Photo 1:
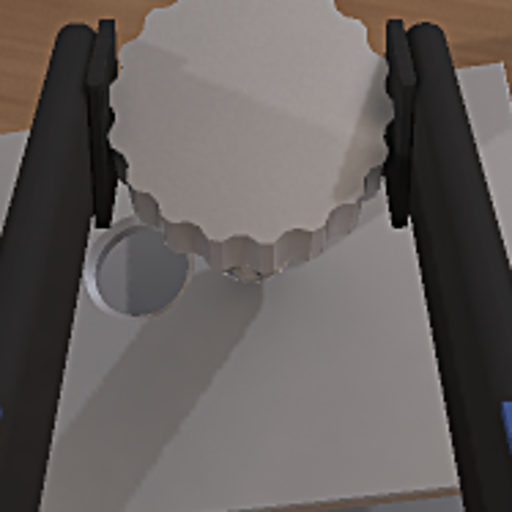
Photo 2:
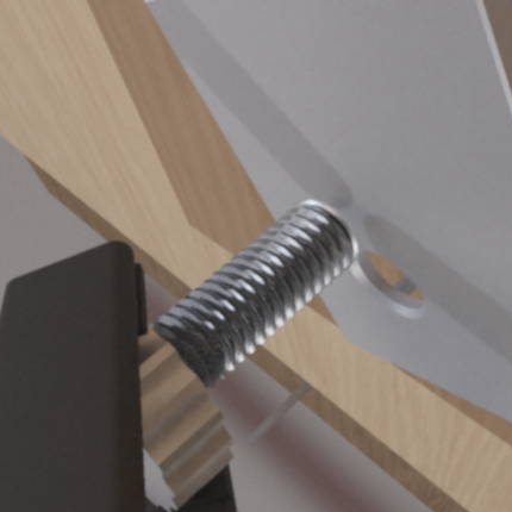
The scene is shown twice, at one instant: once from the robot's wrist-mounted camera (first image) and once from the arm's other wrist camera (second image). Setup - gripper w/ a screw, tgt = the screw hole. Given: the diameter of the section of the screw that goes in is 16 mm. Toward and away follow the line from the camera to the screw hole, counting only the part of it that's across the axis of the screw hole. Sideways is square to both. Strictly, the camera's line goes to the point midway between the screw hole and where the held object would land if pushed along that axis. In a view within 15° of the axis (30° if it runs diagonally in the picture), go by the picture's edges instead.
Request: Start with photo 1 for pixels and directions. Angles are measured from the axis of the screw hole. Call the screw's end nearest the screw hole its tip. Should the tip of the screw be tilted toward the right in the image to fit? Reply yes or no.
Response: yes

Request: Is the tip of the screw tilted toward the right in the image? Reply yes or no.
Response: no

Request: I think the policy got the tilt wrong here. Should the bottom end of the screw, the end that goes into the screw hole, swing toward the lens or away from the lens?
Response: toward

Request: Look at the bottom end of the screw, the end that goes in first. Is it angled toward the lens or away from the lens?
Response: away

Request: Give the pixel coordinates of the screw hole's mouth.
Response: [139, 266]

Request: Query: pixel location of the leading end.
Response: [250, 238]

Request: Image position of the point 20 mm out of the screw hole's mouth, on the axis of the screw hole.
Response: [109, 217]

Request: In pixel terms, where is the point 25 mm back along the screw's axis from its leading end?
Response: [250, 188]

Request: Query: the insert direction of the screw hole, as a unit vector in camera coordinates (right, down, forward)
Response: [0.17, 0.58, 0.79]

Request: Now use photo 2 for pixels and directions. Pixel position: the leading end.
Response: [326, 232]

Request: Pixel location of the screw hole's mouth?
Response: [385, 284]

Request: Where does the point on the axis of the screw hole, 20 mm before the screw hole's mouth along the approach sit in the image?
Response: [318, 350]

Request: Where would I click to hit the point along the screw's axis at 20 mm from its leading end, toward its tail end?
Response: [254, 293]

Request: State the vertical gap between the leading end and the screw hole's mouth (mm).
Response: 6.0

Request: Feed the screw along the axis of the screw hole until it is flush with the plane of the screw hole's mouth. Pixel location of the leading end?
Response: [349, 210]

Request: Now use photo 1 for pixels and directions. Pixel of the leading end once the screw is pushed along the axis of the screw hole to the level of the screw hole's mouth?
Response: [257, 252]

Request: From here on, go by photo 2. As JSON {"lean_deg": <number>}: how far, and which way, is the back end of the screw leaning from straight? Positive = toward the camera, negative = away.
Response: {"lean_deg": 12}

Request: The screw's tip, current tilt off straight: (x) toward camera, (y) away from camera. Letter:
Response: y

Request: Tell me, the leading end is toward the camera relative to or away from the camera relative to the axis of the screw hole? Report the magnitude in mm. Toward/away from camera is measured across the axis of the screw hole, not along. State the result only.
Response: 14.3 mm toward

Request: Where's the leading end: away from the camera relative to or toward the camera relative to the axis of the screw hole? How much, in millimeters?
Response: 14.3 mm toward
